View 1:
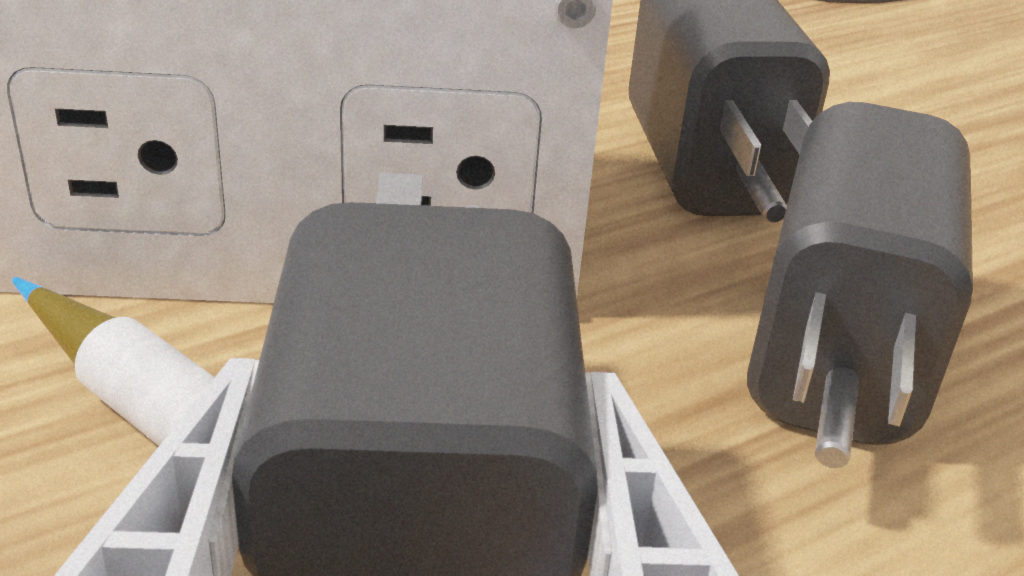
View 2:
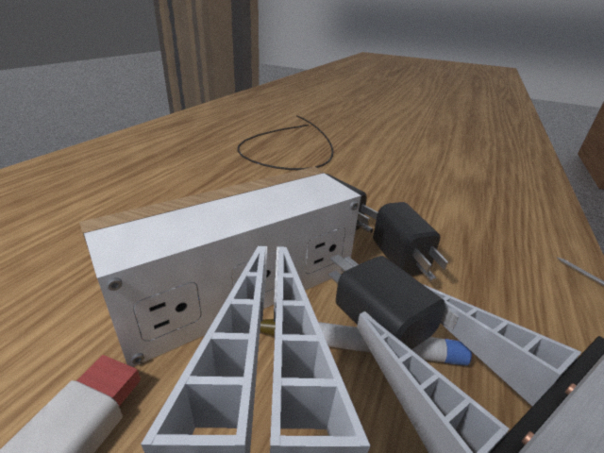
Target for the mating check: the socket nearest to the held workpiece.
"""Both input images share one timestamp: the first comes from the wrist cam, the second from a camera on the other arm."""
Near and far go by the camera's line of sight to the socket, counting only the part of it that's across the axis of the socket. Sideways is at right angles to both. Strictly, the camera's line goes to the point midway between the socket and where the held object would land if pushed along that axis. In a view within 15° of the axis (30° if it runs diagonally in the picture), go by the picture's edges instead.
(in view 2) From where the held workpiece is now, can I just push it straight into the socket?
Yes. It's lined up and straight, so guide it straight in.
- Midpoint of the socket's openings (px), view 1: [439, 171]
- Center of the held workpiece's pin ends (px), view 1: [435, 214]
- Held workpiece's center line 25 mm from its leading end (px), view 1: [428, 312]
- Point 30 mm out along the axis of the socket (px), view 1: [432, 276]
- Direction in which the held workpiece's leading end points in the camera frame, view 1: [-0.02, -0.57, 0.82]
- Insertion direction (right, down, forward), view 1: [-0.02, -0.58, 0.82]
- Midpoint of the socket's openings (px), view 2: [325, 250]
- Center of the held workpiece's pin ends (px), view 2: [338, 262]
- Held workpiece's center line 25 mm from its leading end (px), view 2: [366, 285]
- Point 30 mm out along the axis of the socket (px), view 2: [356, 276]
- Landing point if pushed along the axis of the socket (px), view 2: [325, 250]
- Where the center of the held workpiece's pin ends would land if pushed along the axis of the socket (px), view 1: [438, 169]
